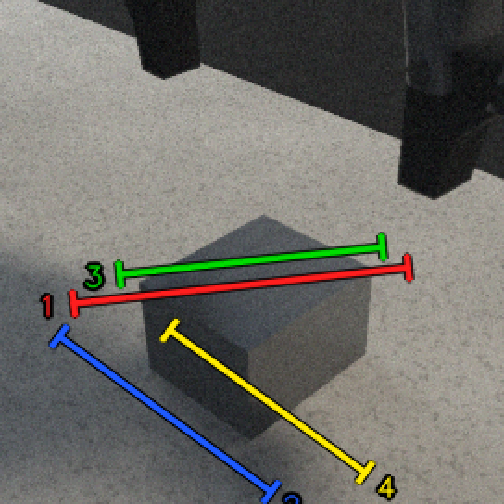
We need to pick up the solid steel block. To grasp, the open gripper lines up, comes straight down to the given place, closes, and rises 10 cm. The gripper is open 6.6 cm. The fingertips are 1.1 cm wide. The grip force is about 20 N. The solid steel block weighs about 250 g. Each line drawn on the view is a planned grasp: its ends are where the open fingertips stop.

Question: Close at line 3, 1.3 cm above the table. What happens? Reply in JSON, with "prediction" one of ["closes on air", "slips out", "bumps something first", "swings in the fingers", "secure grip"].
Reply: {"prediction": "slips out"}
